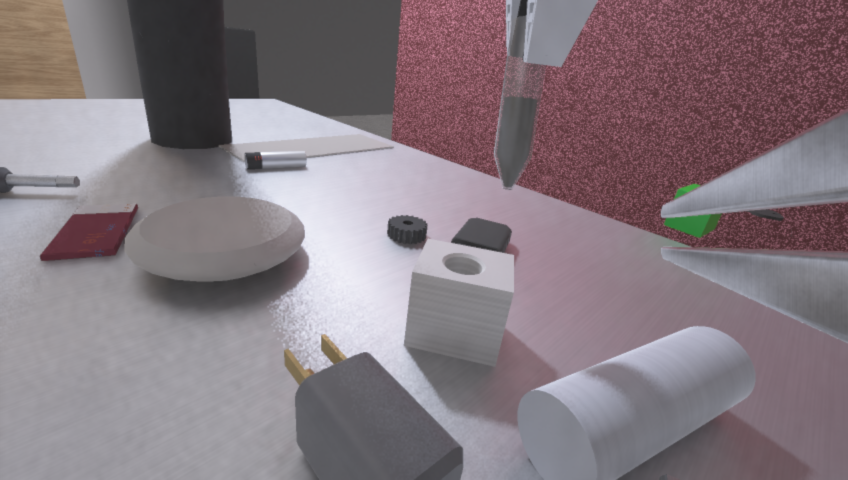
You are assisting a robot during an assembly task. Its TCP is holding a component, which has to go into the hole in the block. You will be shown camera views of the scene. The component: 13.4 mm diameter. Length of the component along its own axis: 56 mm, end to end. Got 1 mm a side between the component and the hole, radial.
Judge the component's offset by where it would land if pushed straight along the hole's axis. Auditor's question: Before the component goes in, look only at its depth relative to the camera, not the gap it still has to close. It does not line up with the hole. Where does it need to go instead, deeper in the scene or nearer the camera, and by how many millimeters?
Nearer the camera, 3.0 mm
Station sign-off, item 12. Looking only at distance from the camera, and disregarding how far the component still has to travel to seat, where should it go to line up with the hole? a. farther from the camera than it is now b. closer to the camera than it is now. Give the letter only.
b
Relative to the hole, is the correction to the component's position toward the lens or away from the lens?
Toward the lens
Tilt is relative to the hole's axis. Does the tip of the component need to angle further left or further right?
Further left
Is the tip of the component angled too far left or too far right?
Too far right
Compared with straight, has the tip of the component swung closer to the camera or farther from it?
closer
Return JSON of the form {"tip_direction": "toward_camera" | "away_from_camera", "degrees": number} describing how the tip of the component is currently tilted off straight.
{"tip_direction": "toward_camera", "degrees": 11}
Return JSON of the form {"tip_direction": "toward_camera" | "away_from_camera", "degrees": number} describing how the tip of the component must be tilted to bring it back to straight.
{"tip_direction": "away_from_camera", "degrees": 11}
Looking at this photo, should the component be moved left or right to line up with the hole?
It should be moved left.
